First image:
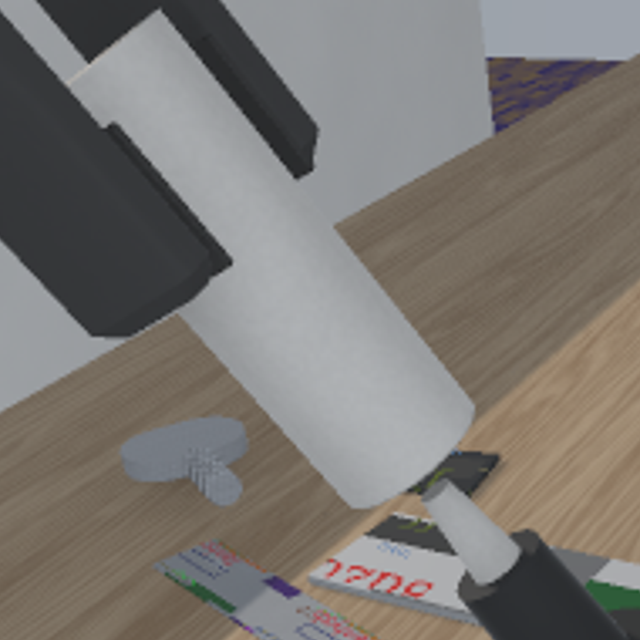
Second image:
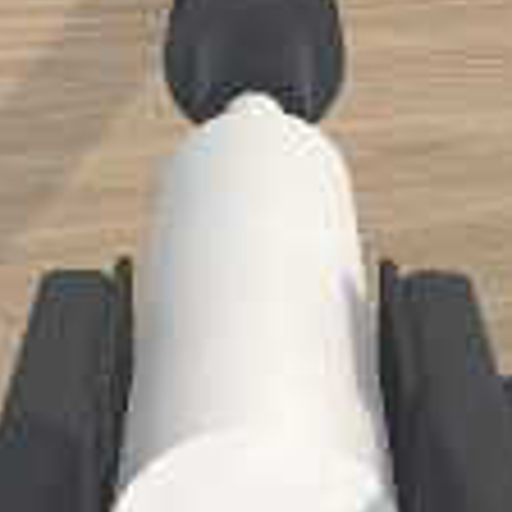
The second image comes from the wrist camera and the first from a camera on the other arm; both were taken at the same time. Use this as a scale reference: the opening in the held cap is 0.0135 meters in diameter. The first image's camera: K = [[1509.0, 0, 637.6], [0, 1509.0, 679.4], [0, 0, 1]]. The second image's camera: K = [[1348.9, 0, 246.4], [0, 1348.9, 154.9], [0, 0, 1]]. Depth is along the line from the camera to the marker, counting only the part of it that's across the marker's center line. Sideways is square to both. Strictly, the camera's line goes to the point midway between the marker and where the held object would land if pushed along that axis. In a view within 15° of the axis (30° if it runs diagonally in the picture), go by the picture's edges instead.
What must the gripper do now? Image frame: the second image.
It's lined up and straight, so slide it straight on.
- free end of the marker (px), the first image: [434, 490]
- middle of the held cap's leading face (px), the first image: [412, 455]
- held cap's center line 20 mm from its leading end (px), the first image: [281, 299]
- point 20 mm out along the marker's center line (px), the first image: [307, 339]
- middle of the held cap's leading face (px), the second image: [256, 196]
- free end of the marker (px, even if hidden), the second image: [253, 169]
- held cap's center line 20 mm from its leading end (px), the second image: [255, 315]
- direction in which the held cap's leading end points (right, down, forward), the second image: [0.01, -0.41, 0.91]
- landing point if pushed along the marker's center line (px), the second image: [256, 174]
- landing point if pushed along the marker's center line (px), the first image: [439, 487]
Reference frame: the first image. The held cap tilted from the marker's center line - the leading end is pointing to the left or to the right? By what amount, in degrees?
0°
